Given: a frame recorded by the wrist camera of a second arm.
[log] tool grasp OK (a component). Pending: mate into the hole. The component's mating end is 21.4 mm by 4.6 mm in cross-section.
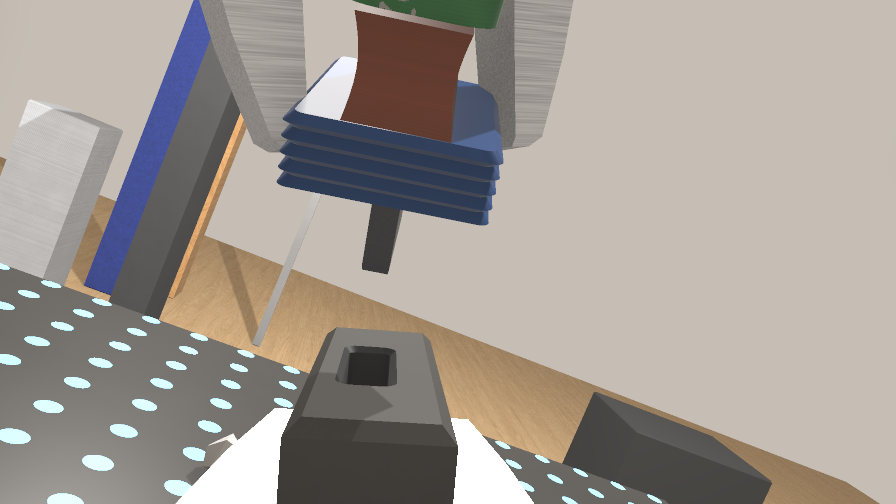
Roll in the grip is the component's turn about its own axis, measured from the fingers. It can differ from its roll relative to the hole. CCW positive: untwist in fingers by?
+29°
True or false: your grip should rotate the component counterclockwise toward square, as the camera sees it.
True
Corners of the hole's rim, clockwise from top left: (350, 346), (390, 349), (390, 385), (340, 382)
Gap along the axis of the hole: 19.5 mm
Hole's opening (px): (368, 363)
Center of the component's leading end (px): (382, 245)
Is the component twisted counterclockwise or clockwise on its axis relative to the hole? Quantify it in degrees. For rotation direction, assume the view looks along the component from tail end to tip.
Clockwise, 4°
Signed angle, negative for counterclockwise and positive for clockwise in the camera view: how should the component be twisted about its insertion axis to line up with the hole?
-4°
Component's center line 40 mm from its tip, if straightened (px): (400, 20)
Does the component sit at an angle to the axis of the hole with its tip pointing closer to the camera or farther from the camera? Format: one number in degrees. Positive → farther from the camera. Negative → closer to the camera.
23
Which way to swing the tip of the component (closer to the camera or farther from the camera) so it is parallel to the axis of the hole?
Closer
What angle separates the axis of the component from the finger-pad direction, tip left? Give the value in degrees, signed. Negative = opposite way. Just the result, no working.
2
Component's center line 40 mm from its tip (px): (421, 19)
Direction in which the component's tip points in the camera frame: [-0.20, 0.87, 0.44]
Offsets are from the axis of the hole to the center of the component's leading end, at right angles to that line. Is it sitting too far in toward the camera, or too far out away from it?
Too far out away from it
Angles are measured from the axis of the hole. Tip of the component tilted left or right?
Left
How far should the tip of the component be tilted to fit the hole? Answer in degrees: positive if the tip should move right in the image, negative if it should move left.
+5°
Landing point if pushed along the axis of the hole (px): (373, 351)
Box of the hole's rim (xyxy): [340, 346, 390, 385]
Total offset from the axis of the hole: 9.5 mm
